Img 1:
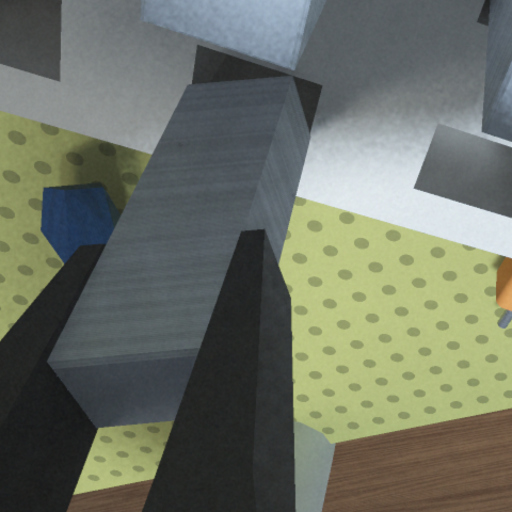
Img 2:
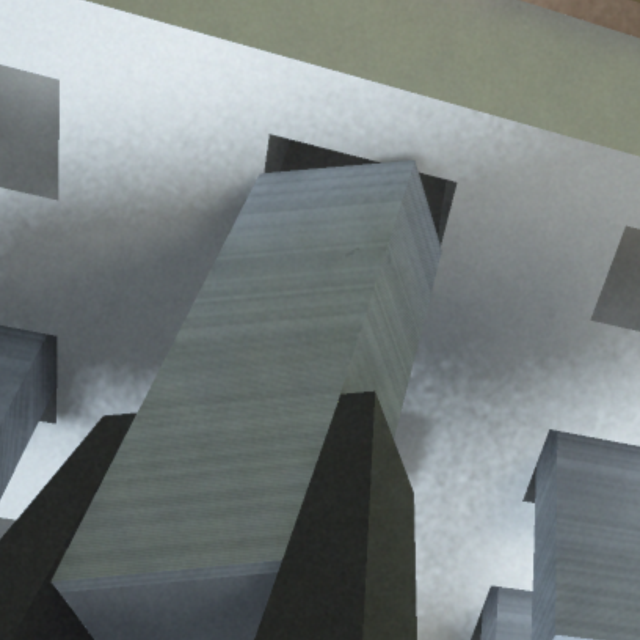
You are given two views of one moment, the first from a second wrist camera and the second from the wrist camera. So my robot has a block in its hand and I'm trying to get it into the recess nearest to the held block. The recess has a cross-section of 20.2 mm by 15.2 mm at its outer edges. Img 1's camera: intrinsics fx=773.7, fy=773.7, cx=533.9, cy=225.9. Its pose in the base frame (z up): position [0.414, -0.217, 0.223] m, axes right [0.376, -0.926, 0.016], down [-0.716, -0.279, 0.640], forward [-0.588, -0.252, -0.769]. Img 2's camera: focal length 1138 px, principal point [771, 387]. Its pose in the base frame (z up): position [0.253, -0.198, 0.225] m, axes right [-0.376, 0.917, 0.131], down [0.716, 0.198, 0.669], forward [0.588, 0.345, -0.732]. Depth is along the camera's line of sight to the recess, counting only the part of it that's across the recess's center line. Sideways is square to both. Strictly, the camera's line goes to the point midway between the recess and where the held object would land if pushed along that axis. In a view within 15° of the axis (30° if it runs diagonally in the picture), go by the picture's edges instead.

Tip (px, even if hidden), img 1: [251, 109]
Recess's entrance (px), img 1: [253, 103]
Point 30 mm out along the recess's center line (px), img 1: [197, 214]
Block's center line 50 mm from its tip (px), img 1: [168, 334]
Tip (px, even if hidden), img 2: [354, 210]
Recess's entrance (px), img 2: [355, 213]
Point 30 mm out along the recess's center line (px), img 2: [312, 387]
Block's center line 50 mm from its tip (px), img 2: [231, 541]
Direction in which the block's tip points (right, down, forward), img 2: [-0.07, -0.66, 0.75]
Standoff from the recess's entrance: 1 mm
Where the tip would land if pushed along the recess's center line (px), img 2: [355, 207]
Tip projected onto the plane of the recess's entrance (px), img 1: [253, 107]
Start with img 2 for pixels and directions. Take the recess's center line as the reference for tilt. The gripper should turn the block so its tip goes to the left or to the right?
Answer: So the tip goes to the left.
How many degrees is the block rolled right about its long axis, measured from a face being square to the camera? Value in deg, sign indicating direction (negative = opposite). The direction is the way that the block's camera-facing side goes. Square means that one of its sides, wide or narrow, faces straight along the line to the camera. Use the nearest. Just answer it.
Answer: -32
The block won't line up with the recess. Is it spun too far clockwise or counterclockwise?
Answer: It's spun 25° too far counterclockwise.
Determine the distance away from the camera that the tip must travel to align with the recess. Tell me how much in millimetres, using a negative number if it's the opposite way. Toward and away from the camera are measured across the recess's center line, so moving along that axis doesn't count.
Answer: +1
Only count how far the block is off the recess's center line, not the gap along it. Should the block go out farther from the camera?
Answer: Yes
